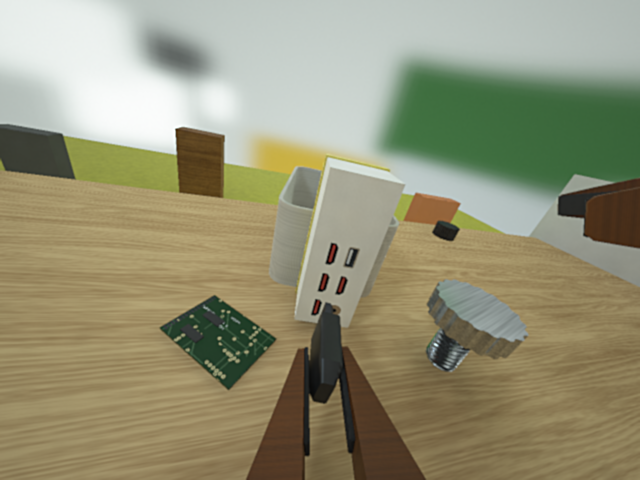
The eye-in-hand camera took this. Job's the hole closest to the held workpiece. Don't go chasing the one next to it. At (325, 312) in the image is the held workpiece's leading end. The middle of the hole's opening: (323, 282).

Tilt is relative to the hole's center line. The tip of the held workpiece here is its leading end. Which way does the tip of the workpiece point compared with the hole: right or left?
Right

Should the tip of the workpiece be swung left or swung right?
It should be swung left.

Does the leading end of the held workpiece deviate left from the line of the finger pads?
no

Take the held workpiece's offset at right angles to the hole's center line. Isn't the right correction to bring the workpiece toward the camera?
No

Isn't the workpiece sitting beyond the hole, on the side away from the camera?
No

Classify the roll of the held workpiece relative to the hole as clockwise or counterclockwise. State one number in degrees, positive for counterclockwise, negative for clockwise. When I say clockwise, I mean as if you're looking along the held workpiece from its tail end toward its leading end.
-4

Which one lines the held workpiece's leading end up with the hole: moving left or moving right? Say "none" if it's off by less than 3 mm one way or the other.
none
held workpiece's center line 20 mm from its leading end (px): (324, 348)
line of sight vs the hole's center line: 39 degrees
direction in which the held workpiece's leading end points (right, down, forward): [0.04, -0.46, 0.89]
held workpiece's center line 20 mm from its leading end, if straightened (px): (327, 349)
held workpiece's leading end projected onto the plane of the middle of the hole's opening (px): (324, 280)
